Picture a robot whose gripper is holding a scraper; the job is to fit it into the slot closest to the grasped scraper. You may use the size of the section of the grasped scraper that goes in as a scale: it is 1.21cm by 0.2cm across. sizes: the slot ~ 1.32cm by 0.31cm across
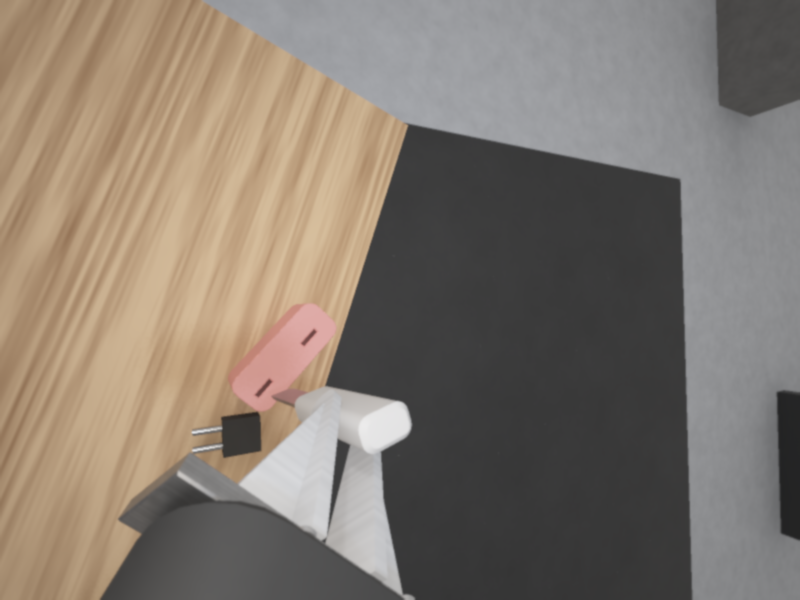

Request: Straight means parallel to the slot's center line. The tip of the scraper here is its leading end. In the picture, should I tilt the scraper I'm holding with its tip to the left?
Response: No
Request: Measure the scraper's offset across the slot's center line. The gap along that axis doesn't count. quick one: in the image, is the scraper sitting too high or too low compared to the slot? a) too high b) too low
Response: a
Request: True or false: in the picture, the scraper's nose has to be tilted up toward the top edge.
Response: True
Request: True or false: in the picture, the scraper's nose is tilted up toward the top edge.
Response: False
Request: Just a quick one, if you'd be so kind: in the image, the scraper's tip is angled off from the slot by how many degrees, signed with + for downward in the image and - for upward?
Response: +4.3°
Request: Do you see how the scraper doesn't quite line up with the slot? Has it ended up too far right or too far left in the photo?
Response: It's ended up too far right.
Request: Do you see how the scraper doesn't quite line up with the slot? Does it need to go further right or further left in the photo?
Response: It needs to go further left.
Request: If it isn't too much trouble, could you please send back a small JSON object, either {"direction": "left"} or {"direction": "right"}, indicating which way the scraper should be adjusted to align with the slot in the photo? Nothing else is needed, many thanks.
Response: {"direction": "left"}
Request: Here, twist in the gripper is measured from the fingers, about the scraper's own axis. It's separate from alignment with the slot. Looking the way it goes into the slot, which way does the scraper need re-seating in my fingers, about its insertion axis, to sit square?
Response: Counterclockwise
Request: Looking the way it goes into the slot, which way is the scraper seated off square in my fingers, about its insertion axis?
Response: Clockwise
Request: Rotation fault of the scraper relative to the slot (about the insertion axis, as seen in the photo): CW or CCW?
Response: CW
